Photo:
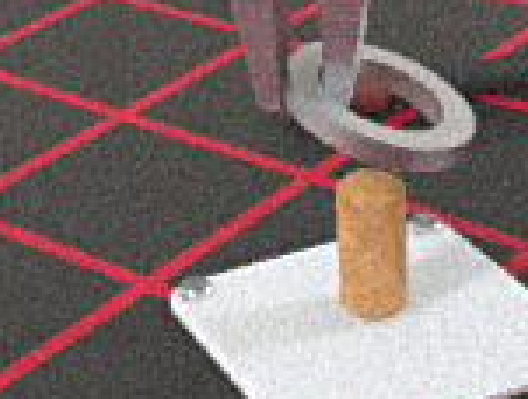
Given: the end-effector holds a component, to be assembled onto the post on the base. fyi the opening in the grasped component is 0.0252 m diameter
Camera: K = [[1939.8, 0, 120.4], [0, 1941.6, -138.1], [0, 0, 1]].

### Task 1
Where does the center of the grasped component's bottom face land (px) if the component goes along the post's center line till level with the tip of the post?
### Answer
[374, 175]
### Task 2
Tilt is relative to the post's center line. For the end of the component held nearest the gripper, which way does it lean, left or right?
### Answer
right
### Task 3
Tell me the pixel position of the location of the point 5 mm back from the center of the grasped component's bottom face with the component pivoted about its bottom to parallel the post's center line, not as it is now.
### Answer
[372, 91]
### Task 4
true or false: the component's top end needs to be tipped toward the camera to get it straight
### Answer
false
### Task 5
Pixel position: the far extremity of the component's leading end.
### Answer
[373, 70]
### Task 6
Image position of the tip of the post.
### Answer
[370, 181]
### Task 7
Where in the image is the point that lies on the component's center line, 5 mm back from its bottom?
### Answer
[381, 93]
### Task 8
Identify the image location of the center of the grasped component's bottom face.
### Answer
[373, 115]
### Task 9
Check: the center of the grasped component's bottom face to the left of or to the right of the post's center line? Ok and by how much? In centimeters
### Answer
Right, 0.09 cm
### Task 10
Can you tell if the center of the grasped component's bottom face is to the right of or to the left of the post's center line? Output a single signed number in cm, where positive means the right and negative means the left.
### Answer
0.09
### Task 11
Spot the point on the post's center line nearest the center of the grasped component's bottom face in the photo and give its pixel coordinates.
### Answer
[368, 121]
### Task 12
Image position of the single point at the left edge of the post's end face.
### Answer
[343, 181]
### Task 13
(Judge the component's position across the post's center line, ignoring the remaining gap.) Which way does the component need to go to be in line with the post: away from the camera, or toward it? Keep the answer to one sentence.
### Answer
It needs to go toward the camera.
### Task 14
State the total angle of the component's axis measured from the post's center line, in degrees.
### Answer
20 degrees
